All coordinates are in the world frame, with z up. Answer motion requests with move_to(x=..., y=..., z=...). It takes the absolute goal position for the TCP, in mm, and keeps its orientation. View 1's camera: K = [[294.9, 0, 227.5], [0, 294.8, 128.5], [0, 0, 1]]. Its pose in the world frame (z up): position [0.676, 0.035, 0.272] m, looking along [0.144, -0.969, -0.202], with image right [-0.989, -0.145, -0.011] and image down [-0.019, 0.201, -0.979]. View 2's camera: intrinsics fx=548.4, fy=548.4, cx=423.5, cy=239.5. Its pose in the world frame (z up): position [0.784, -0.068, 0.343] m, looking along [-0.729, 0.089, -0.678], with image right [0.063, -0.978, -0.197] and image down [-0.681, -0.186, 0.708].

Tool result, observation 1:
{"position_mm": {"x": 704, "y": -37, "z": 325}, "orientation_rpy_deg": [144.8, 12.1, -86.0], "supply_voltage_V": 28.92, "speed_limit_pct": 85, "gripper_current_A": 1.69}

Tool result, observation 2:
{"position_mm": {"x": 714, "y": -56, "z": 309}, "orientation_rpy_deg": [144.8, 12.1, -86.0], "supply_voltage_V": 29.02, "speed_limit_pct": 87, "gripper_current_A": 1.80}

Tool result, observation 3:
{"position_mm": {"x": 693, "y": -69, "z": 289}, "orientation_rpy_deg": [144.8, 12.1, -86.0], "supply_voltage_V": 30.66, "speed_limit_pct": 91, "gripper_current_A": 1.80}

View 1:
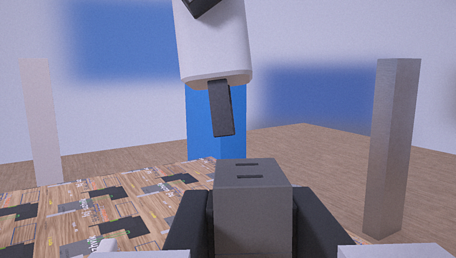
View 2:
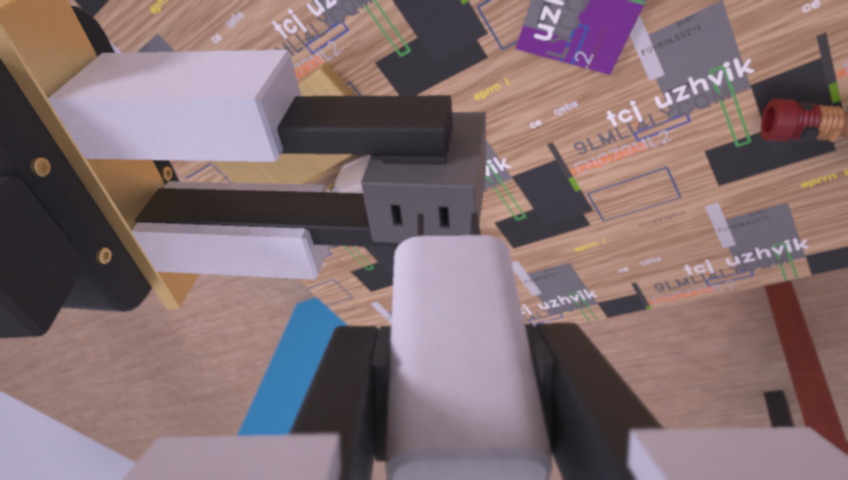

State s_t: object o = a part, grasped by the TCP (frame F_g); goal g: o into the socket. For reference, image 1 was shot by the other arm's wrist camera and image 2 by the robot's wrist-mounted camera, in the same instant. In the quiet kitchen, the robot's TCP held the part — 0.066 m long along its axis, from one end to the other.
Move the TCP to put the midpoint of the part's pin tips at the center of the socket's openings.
move_to(x=685, y=-61, z=280)
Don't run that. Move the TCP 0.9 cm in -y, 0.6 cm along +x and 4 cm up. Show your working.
Now at {"x": 693, "y": -69, "z": 289}
Move by {"x": 6, "y": -9, "z": 40}
x: 693 + 6 = 699
y: -69 - 9 = -78
z: 289 + 40 = 329
Answer: move_to(x=699, y=-78, z=329)
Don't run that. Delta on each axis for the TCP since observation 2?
{"x": -21, "y": -13, "z": -20}
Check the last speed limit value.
91%
